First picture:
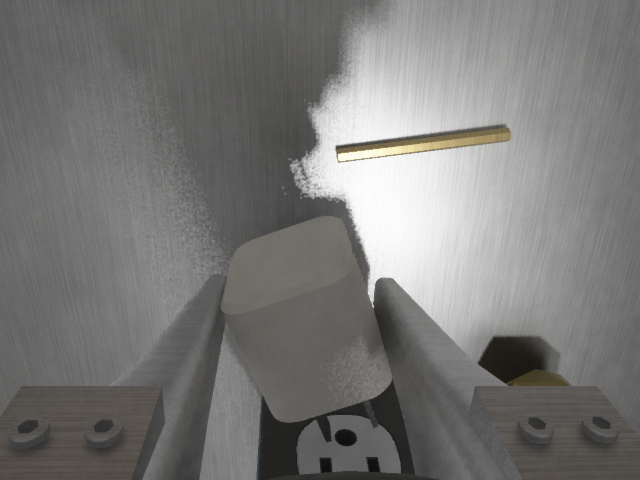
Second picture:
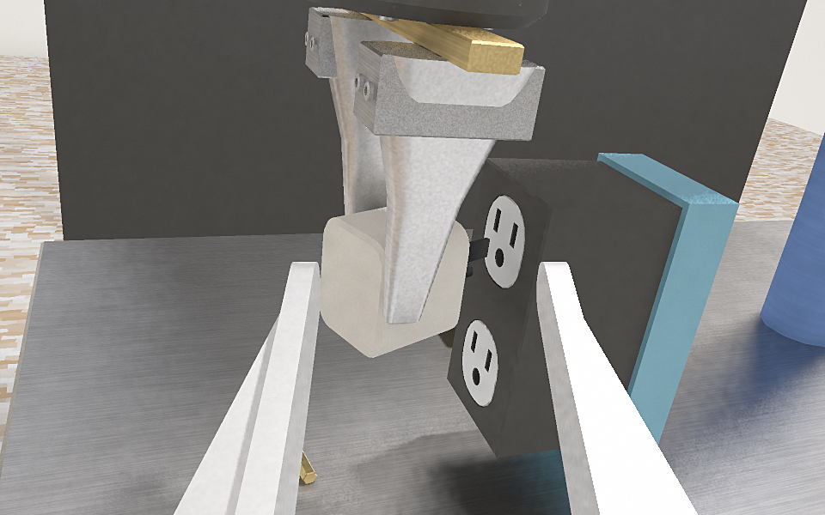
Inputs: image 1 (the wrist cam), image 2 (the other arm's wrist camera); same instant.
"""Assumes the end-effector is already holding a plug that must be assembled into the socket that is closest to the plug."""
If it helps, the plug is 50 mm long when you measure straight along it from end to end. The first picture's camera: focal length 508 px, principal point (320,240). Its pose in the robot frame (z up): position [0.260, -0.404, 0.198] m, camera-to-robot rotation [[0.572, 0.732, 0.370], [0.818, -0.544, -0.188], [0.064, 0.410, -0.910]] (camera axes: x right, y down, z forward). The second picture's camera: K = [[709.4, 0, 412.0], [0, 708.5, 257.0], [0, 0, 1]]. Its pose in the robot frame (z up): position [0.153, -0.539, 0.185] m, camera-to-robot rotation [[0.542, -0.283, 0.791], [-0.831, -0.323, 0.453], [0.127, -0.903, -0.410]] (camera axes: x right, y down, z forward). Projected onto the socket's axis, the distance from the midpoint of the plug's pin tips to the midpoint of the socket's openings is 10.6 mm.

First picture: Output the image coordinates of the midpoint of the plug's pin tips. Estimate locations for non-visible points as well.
(349,413)

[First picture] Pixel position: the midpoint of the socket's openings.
(348,453)

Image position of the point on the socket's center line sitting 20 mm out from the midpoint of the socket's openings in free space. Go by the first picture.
(354,396)

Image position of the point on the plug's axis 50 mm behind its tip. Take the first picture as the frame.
(285,256)

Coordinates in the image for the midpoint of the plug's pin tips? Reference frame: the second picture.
(471,253)

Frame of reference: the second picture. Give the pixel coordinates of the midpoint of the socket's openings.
(502,241)

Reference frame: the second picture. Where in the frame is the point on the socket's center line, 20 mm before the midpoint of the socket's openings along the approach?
(447,242)

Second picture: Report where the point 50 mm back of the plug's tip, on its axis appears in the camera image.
(349,288)

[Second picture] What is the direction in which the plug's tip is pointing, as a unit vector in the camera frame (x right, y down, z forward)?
[0.76, -0.20, 0.62]

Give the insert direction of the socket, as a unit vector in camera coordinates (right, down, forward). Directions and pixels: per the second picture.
[0.94, -0.02, 0.34]

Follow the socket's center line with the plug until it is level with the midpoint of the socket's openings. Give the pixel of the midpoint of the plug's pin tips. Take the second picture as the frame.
(500,253)

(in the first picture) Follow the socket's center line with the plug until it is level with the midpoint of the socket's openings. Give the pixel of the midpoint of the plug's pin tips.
(346,442)

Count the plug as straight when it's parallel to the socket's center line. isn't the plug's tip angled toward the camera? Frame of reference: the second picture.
no

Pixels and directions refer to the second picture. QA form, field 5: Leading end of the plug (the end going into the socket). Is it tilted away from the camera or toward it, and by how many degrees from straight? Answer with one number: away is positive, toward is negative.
19.4°

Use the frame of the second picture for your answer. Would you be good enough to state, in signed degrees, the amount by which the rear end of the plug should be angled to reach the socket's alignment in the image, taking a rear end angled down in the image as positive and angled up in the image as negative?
-10.3°

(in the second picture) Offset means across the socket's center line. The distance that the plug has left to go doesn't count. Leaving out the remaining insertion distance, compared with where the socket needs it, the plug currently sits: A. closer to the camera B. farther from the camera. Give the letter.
B
